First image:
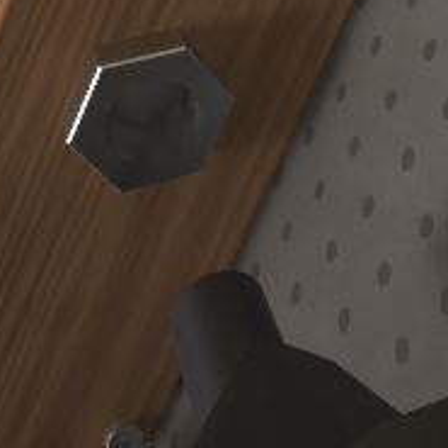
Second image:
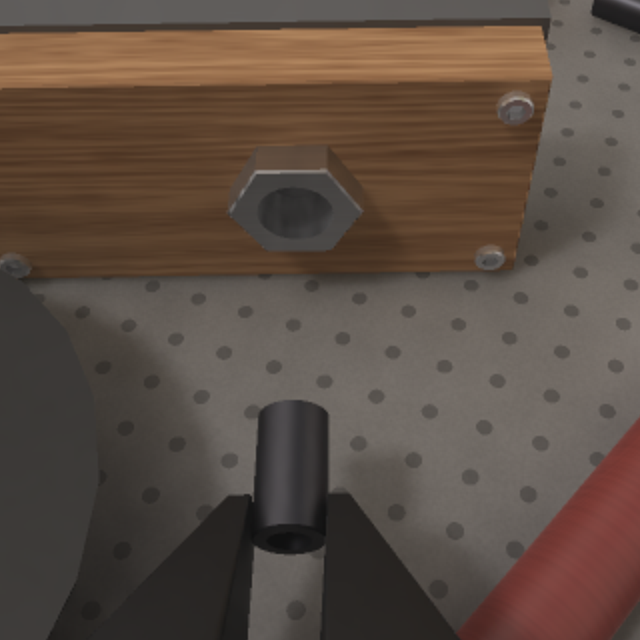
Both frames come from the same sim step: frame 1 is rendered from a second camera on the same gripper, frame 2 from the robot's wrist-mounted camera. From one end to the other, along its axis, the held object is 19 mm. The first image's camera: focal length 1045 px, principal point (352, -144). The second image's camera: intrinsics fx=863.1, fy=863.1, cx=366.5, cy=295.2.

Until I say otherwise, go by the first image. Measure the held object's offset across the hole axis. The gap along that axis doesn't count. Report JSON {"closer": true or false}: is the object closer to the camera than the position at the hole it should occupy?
{"closer": true}
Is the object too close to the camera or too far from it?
Too close
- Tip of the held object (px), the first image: (217, 312)
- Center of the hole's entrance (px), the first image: (153, 122)
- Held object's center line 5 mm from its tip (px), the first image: (228, 345)
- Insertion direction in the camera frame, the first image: [-0.34, -0.29, 0.89]
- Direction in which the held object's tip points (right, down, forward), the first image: [-0.34, -0.29, 0.89]
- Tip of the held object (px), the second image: (293, 417)
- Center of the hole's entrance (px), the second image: (295, 214)
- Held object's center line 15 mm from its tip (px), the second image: (290, 513)
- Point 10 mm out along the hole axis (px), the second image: (293, 257)
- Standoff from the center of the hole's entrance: 41.8 mm
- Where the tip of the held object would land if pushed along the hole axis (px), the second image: (301, 211)
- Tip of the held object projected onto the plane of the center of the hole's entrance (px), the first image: (151, 113)
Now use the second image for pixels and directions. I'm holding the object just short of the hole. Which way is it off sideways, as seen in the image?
Right.
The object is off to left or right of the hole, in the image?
Right
